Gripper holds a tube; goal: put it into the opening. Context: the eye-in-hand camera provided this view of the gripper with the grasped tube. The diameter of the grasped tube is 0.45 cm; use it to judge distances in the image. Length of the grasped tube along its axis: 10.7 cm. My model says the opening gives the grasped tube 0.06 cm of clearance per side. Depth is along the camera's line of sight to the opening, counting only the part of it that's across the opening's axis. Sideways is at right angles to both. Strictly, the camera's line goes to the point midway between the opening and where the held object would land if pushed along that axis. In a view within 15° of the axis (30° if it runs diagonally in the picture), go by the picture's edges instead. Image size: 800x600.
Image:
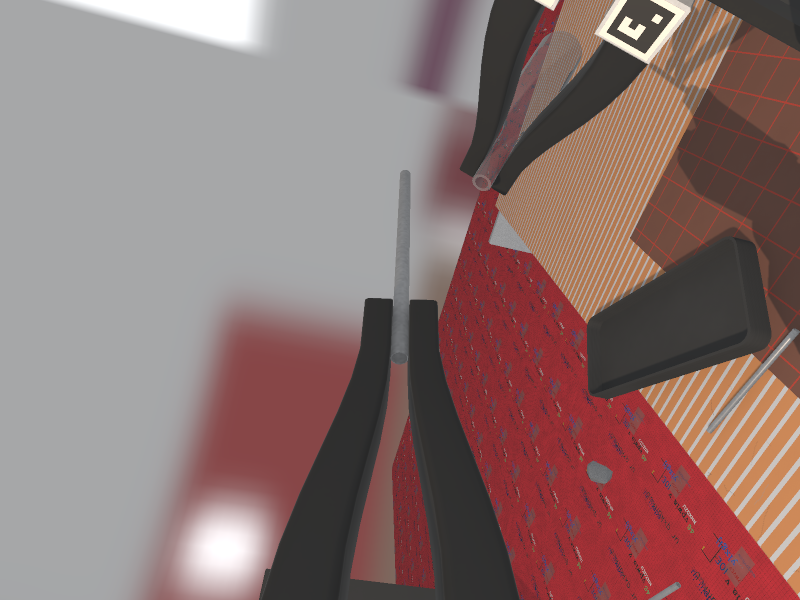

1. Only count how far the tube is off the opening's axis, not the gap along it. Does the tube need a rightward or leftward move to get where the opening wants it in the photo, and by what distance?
Rightward, 28.2 mm
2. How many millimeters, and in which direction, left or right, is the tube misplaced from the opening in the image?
28.2 mm, left
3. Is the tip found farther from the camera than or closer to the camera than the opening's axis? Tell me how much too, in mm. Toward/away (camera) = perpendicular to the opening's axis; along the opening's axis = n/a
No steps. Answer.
12.8 mm farther
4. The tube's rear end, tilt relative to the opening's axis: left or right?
right
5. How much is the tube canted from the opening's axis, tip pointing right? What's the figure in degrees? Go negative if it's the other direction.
-16
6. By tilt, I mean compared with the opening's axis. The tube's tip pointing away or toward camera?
away
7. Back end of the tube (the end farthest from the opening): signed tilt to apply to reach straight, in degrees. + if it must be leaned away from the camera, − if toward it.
26°
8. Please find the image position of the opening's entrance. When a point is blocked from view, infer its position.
[481, 182]
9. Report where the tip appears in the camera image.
[405, 174]
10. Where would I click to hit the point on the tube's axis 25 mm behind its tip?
[404, 203]
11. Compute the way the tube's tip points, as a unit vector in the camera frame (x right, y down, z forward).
[0.02, -0.63, 0.78]
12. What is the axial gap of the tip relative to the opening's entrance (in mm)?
8.2
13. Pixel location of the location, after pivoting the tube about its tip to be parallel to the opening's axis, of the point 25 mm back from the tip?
[377, 213]
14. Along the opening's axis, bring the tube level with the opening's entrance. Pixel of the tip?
[413, 163]
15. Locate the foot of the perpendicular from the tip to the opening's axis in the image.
[474, 195]
